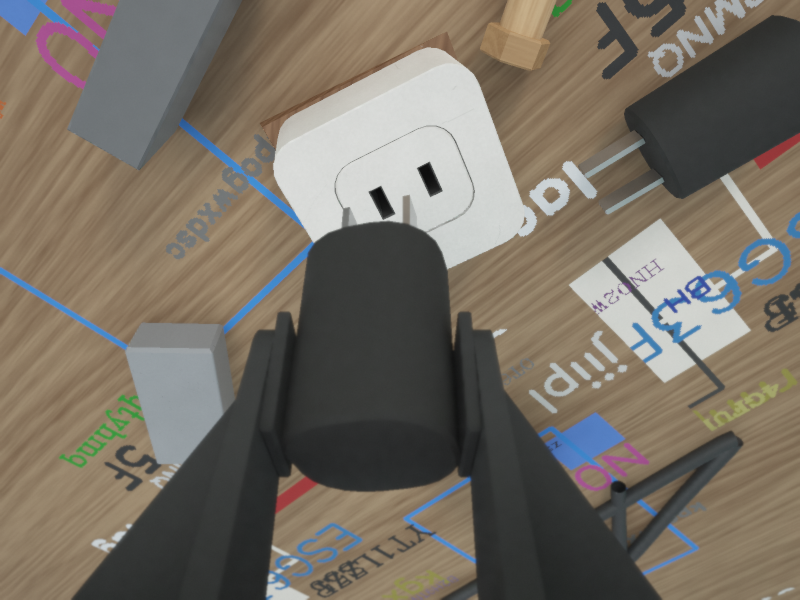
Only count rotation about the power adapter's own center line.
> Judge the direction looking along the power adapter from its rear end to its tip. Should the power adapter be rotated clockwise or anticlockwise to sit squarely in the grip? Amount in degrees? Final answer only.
15° clockwise
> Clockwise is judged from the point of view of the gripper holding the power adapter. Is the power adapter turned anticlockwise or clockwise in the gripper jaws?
anticlockwise
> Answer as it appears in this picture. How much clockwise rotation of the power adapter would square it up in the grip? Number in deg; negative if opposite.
15
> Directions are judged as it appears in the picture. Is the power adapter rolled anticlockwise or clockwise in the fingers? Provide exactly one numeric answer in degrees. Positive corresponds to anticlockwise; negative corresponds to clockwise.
15
